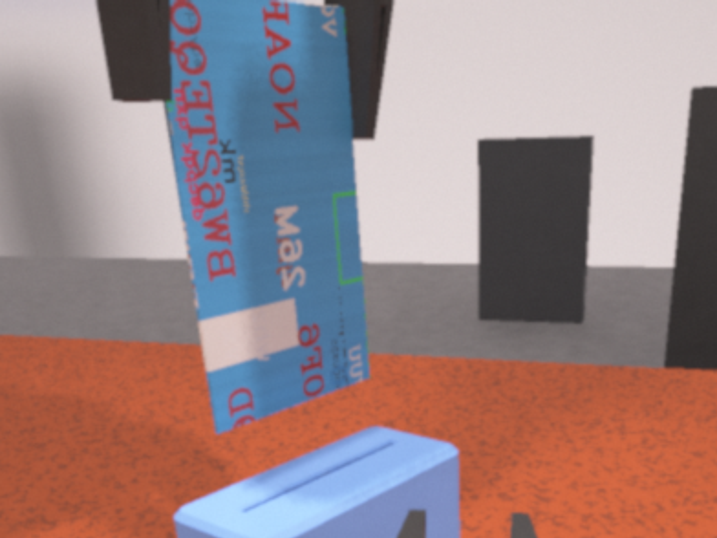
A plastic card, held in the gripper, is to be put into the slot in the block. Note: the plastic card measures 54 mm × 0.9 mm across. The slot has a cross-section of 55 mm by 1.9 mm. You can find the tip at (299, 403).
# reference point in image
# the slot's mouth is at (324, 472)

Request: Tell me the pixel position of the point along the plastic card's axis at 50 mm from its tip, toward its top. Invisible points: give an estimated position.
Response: (275, 187)
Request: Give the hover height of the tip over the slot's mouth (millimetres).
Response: 17.2 mm
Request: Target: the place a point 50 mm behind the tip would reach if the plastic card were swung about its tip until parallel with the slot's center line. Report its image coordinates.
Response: (277, 187)
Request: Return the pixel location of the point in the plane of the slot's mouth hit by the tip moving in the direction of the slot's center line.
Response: (306, 467)
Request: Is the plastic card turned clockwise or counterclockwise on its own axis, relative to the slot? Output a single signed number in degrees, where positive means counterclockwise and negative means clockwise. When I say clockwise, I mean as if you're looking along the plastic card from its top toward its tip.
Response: +1.5
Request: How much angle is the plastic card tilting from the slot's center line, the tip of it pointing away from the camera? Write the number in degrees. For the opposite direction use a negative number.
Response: -0.9
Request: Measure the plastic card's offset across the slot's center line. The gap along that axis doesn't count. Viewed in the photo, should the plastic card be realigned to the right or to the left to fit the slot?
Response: Right
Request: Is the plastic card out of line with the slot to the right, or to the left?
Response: left
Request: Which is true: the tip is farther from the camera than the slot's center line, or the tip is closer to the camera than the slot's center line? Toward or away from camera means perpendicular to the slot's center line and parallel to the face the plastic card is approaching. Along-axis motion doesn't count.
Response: farther
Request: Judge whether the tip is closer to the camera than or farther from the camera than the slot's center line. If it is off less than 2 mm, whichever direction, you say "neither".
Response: farther
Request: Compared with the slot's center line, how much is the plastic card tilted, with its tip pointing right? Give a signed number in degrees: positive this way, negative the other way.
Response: +0.4
